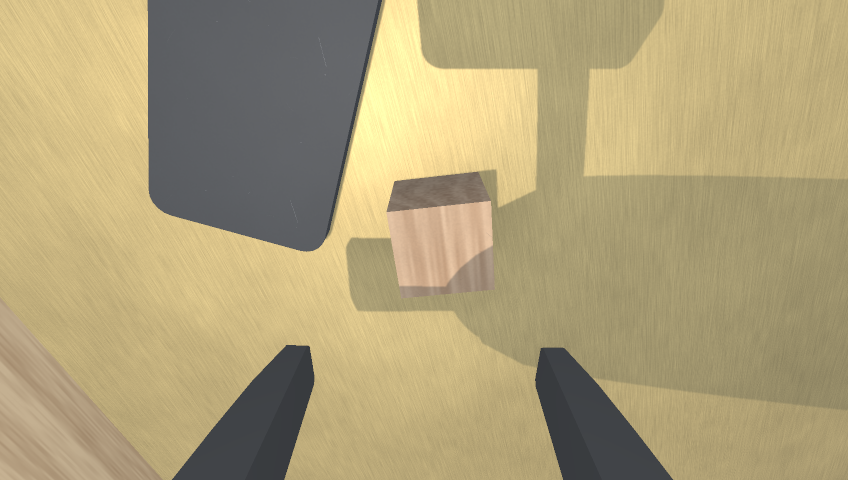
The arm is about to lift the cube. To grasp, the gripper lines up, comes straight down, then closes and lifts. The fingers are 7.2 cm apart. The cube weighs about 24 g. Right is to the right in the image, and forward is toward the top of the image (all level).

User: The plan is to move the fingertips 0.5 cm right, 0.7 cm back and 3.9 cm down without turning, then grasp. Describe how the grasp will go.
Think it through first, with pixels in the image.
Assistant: Open fingertips: (352, 307) and (523, 308)
Their height above the table: 2.0 cm
Way in: clear.
Between the pads: nothing. They close 0.7 cm to the side of it.
Answer: The fingers miss it, and close on air.

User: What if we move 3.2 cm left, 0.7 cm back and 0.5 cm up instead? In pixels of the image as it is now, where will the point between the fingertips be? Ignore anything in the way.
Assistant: (323, 391)

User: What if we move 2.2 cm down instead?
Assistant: (425, 319)

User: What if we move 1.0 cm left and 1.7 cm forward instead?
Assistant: (391, 319)

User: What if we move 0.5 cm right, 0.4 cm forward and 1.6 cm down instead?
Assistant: (438, 320)

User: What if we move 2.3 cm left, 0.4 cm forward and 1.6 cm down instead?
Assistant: (358, 321)
